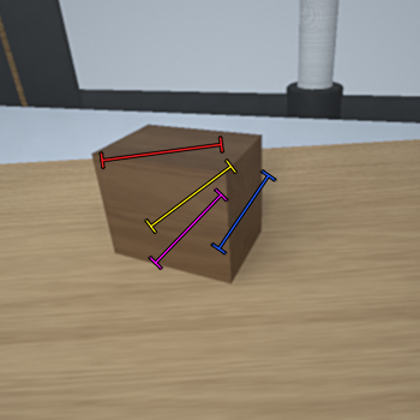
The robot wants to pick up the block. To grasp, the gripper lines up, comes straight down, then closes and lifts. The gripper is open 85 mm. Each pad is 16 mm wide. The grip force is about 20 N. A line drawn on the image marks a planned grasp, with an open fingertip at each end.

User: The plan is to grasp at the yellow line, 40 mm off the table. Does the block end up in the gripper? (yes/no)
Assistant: yes
